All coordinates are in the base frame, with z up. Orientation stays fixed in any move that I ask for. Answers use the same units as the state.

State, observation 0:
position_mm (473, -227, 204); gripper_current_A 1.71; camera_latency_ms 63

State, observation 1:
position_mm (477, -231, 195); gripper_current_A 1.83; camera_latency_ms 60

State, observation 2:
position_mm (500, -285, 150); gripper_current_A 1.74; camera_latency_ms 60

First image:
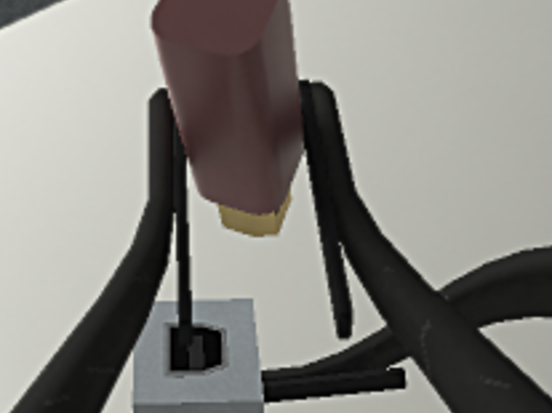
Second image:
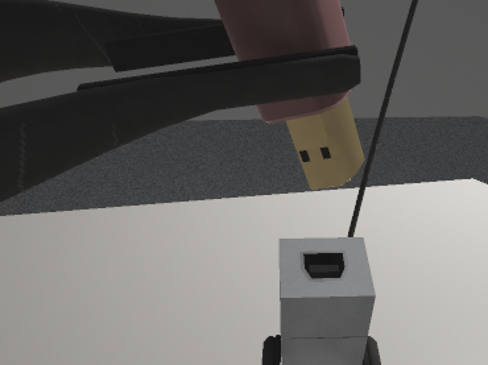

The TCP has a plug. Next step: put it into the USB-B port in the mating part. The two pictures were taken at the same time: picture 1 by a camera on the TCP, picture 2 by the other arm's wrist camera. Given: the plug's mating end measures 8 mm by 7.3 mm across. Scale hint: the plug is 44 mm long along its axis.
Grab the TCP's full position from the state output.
(500, -285, 150)
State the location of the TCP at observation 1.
(477, -231, 195)
